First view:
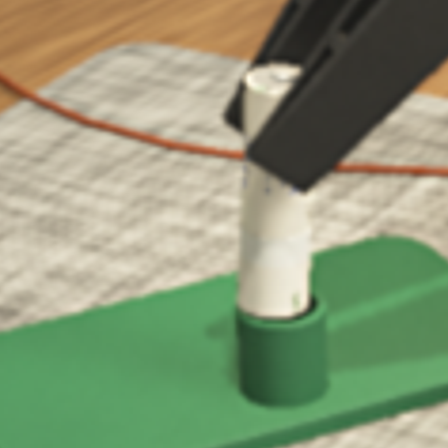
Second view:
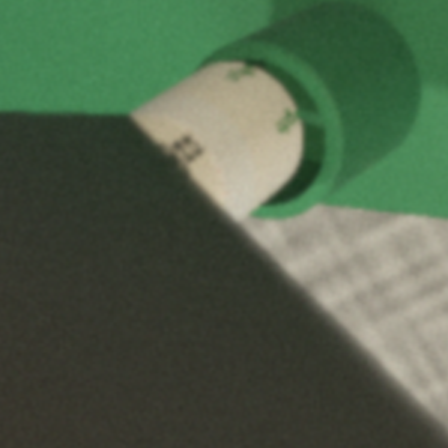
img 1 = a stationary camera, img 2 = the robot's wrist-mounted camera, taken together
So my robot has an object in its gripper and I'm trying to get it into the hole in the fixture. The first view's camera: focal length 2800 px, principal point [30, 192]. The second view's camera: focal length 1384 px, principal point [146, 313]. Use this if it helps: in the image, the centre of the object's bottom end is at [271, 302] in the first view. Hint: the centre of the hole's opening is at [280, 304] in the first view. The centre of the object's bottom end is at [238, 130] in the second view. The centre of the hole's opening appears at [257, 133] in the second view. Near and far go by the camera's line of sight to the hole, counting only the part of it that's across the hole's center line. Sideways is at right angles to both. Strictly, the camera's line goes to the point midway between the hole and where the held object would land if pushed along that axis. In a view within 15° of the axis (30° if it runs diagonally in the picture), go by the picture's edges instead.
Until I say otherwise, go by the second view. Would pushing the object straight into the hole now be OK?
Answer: No. Tilt the object's back end 3° up in the image and 4° farther from the camera, pivoting on its tip. Move the object 1 mm down in the image and 1 mm closer to the camera. Then slide it straight in.
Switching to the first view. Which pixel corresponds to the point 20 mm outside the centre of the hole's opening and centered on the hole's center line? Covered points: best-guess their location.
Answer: [276, 218]
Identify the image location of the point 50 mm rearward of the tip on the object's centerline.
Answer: [282, 78]
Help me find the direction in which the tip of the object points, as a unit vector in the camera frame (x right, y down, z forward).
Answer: [-0.01, 0.91, 0.41]
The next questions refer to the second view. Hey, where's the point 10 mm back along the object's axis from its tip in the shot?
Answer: [194, 161]
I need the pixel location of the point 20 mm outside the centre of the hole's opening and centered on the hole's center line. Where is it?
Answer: [149, 196]
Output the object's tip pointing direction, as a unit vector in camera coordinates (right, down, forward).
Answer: [0.48, -0.41, 0.78]
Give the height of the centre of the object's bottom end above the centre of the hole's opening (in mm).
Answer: 1 mm
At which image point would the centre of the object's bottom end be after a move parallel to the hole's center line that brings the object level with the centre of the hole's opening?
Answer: [241, 128]
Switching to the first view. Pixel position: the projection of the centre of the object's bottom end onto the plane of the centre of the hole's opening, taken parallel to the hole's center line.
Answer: [271, 306]
